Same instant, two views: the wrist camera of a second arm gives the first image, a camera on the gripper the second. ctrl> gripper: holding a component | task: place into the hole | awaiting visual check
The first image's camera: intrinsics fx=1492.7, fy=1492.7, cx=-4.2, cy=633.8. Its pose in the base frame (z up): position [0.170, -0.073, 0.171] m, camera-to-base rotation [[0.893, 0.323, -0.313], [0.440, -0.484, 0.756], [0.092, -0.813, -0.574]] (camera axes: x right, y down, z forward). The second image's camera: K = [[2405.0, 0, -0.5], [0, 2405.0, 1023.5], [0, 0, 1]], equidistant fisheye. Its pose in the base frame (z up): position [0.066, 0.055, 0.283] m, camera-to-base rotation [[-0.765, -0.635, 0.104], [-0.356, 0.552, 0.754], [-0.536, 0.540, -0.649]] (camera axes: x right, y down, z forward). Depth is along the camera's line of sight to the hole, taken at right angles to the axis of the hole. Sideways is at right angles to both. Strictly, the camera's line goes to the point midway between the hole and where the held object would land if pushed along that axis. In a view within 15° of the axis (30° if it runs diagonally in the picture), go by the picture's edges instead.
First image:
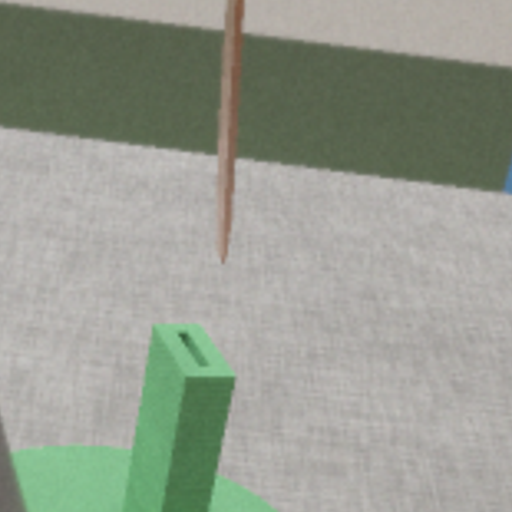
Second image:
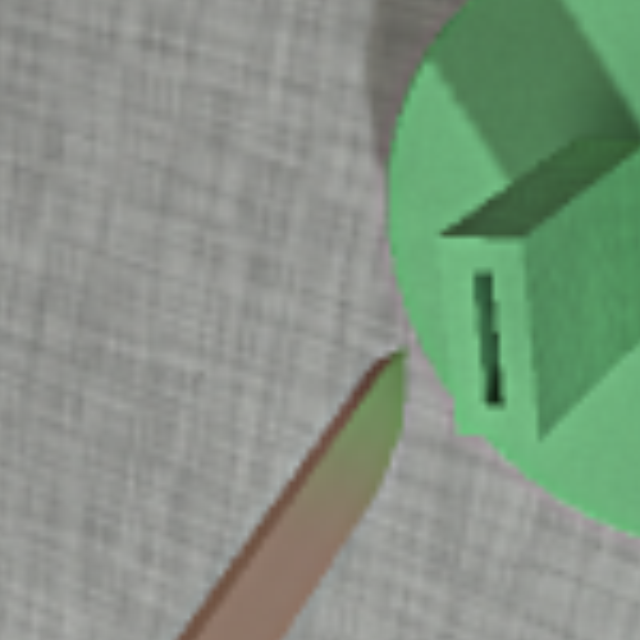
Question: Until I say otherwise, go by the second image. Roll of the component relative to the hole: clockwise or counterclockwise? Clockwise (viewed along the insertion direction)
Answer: clockwise
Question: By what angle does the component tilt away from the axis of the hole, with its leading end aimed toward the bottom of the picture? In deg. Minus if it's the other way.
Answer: -9
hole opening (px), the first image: (193, 349)
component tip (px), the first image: (221, 256)
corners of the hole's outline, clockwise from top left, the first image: (176, 332), (187, 332), (211, 367), (199, 367)
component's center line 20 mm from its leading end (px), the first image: (227, 141)
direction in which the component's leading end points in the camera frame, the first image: [0.02, 0.88, 0.48]
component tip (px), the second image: (402, 388)
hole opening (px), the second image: (488, 339)
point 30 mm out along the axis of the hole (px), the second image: (370, 437)
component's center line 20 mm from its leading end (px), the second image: (336, 486)
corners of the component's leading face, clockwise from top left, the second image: (401, 348), (408, 349), (402, 428), (396, 427)
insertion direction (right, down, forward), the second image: [0.54, -0.54, 0.65]
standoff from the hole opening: 18.5 mm
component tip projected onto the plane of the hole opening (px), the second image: (472, 331)
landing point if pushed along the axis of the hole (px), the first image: (203, 351)
